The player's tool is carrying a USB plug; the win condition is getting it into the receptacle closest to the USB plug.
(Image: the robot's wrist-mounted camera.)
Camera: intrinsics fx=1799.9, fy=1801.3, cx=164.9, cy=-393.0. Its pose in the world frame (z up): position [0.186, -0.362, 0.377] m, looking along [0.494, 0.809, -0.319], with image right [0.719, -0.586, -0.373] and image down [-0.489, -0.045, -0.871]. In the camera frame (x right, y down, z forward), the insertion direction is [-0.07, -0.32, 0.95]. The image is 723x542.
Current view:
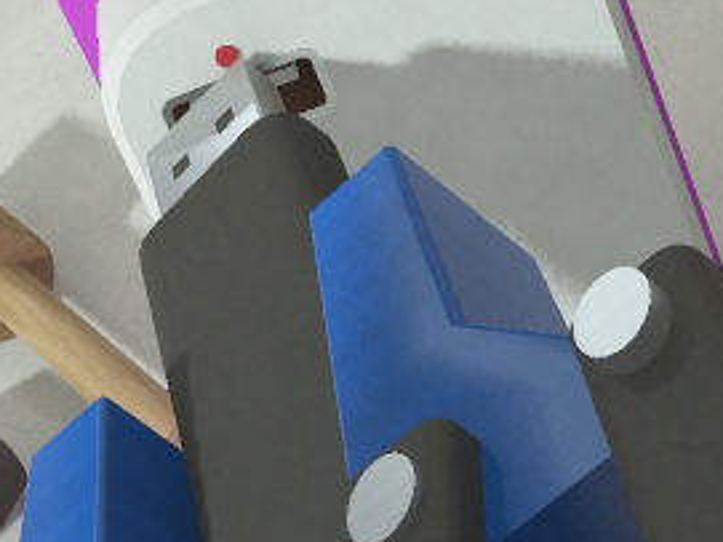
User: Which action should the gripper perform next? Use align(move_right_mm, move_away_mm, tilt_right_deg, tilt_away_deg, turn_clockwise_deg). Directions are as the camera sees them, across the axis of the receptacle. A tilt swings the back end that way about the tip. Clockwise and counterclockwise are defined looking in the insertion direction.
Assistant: align(3.5, 0.3, -5, 2, 25)
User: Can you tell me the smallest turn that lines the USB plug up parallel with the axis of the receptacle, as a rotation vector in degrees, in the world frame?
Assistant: [0, 0, -6]
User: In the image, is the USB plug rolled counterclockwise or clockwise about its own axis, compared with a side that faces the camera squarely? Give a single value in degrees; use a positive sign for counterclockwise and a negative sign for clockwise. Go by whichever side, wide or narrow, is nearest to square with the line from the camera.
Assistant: +31
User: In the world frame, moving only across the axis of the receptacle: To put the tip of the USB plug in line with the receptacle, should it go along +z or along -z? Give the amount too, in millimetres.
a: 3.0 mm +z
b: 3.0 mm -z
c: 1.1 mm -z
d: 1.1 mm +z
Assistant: c
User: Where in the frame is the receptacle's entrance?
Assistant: [249, 105]
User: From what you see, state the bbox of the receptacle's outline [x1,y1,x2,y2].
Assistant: [169, 54, 329, 155]
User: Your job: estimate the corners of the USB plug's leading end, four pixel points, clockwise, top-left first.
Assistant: [239, 55], [277, 84], [182, 183], [143, 156]
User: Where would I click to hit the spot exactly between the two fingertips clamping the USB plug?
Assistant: [278, 363]
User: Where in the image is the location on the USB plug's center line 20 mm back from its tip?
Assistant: [258, 267]
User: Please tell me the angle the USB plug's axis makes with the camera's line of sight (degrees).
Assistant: 34
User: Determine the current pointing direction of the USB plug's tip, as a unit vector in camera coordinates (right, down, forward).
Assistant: [-0.16, -0.28, 0.95]
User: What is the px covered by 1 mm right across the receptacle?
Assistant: 11.7
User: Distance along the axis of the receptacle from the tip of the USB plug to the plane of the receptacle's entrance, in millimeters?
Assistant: 1.6 mm
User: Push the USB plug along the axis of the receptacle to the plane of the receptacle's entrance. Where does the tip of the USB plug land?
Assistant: [208, 109]
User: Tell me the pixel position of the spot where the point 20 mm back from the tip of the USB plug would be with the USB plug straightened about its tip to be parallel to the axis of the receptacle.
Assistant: [235, 278]
